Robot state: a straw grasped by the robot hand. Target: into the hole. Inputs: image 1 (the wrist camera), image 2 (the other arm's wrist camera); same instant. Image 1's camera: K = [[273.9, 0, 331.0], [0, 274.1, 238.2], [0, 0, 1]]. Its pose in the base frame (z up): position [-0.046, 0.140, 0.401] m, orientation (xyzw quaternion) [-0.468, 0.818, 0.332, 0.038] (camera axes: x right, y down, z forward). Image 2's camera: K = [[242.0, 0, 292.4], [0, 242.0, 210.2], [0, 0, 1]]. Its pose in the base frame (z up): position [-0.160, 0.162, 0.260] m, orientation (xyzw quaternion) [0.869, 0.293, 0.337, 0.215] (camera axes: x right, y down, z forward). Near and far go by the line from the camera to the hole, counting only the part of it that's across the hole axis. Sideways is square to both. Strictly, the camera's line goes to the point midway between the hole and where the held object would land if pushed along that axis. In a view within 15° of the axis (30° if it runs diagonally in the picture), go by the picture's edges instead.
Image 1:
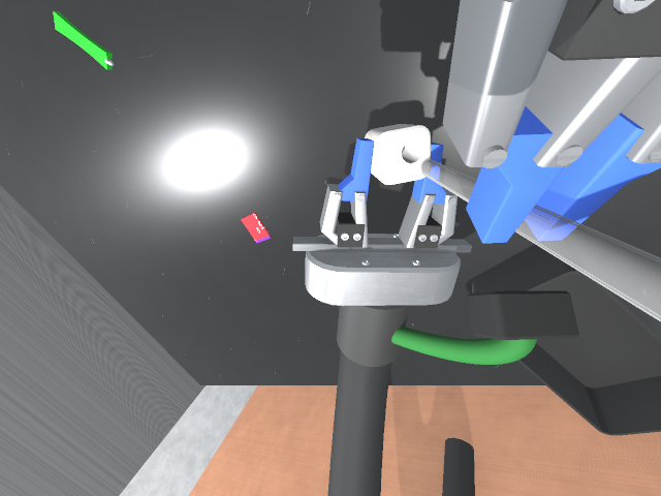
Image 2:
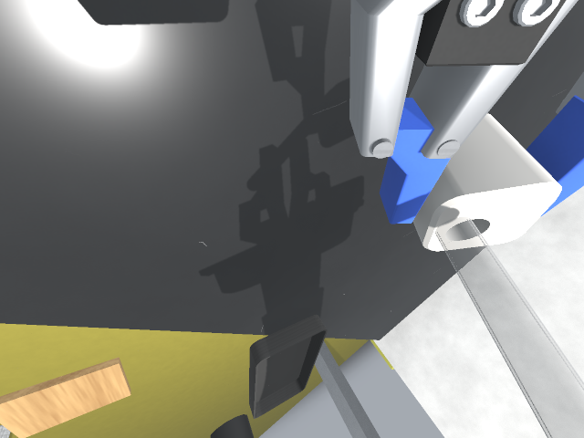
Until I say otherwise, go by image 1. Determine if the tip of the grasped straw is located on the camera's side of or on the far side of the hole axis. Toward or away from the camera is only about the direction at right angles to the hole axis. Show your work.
Image 1: tip at [429, 168], hole at [412, 152]
Image 2: tip at [452, 227], hole at [467, 230]
Let g be the gap along the axis, d the offset away from image 1's camera, and s the offset downward in image 1
s ≈ 4.8 mm
In image 1 it looks 12.5 mm out along the axis: 0.37 g + 0.93 d - 0.04 s = 12.5
In image 2 it looks -2.0 mm out along the axis: 0.9 g - 0.37 d - 0.24 s = -2.0
Solving: g = 4.0 mm, d = 12.1 mm
Answer: far side

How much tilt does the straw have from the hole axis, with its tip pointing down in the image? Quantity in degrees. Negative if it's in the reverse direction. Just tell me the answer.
-2

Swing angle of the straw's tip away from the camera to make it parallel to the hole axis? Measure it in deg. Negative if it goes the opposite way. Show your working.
Tip at [429, 168]
50 mm back along its center line: [471, 190]
If it were straight, that would be at [479, 189]
The difference has a component of 7.0 px towards the camera
At about 2.16 px/mm, that's 7.0 / 2.16 = 3.2 mm
Its rear end leans asin(3.2 / 50) = 4° that way, so its tip points away from the camera
Answer: -4

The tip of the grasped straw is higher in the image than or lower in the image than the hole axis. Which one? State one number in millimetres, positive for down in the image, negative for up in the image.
4.8

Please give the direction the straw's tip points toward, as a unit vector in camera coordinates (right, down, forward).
[-0.02, -0.41, 0.91]

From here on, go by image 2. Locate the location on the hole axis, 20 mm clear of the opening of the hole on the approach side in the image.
[502, 294]

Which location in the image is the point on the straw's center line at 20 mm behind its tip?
[497, 299]

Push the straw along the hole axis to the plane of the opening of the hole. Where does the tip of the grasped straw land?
[446, 215]

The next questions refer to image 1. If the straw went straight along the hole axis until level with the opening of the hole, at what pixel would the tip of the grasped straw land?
[426, 167]
